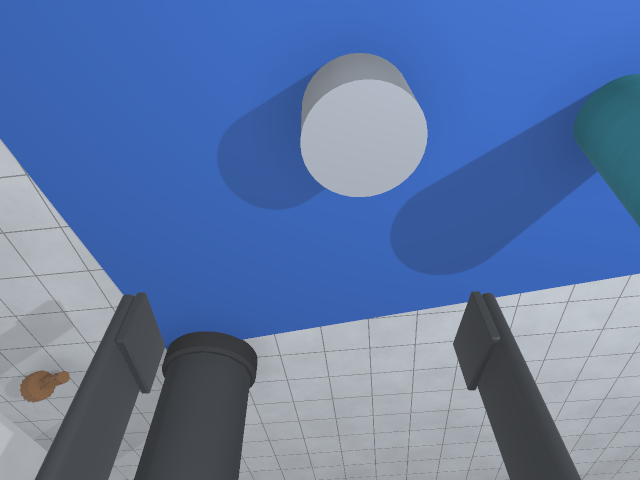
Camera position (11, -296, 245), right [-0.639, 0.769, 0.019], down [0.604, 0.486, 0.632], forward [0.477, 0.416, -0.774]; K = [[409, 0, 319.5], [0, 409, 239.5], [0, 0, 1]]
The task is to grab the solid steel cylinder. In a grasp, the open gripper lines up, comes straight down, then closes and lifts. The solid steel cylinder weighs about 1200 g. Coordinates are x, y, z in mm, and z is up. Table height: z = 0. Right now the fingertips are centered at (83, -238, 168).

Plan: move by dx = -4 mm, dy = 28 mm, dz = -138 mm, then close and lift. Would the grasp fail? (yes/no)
no

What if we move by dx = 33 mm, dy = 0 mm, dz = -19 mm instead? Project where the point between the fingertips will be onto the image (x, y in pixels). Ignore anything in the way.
(252, 325)

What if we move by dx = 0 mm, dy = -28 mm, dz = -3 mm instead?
(227, 266)

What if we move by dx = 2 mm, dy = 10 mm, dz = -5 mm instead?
(330, 323)

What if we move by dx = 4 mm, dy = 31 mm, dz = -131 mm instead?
(346, 165)
